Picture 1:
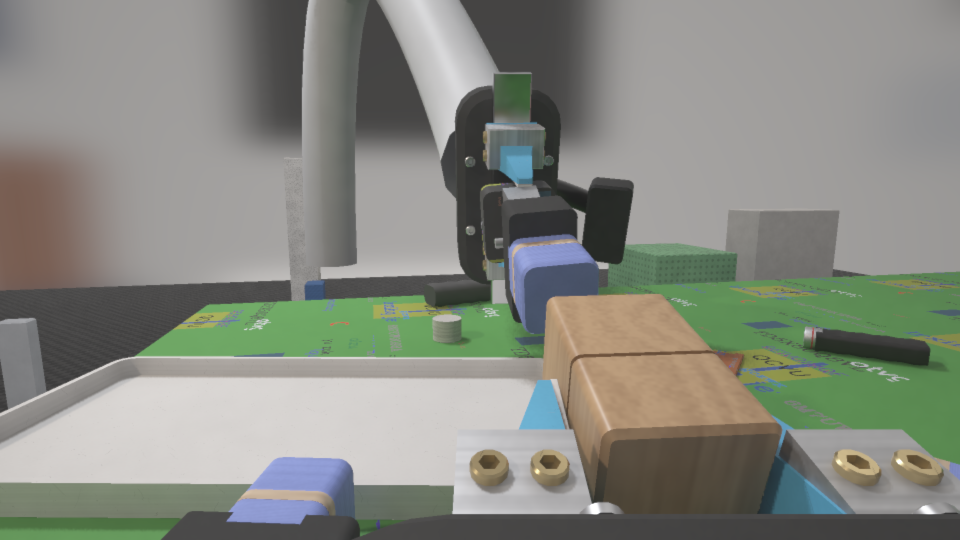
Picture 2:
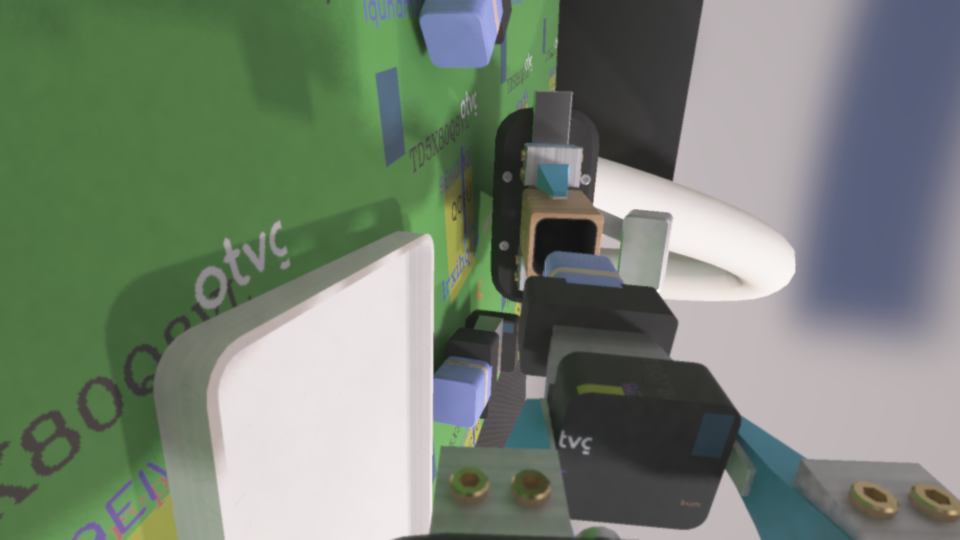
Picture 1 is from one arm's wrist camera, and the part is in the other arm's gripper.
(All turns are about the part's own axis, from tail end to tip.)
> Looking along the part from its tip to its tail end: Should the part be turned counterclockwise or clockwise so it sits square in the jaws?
clockwise

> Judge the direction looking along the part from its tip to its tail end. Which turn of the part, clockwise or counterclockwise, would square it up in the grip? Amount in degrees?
clockwise, 4 deg
